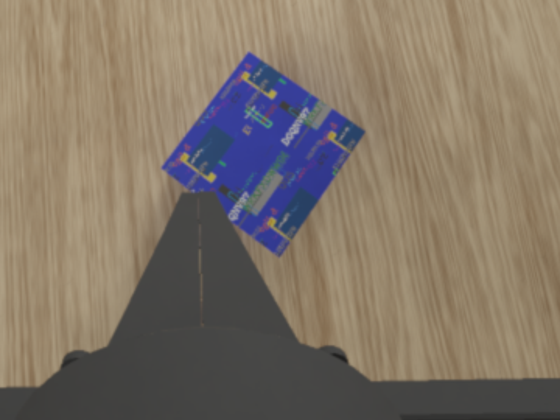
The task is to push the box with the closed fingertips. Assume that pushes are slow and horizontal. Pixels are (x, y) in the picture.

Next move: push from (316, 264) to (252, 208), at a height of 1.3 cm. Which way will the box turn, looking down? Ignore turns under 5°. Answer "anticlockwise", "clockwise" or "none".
clockwise
